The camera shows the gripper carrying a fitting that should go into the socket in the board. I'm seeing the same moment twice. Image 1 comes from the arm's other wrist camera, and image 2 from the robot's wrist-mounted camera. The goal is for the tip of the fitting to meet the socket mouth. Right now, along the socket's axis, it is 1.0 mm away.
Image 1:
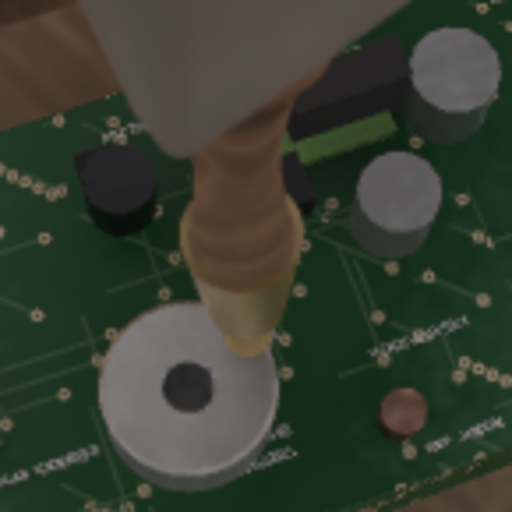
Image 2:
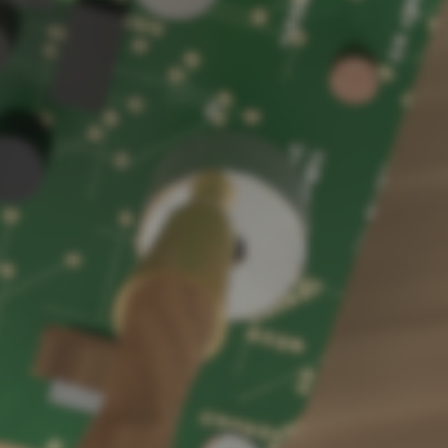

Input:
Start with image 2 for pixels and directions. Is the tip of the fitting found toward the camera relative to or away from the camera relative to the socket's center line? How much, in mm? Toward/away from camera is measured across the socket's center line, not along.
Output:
5.8 mm toward
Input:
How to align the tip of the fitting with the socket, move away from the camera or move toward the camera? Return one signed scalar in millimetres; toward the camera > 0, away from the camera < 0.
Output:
-5.8
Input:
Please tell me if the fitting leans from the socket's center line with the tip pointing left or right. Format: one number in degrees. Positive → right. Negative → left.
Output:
4
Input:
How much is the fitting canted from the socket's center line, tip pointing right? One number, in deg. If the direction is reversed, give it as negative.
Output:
4
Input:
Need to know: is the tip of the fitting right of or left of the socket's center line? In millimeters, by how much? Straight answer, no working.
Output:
1.4 mm left
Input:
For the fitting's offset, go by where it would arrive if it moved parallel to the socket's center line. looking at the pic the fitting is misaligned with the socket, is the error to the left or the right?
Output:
to the left
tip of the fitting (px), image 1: (247, 334)
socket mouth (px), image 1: (188, 386)
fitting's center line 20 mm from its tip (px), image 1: (242, 245)
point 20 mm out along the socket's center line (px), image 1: (186, 323)
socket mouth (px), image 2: (221, 250)
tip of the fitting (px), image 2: (213, 190)
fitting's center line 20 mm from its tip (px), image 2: (174, 305)
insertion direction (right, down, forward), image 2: [0.00, -0.48, 0.88]
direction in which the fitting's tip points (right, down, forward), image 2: [0.08, -0.48, 0.87]
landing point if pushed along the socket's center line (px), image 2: (214, 185)
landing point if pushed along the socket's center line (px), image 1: (247, 337)
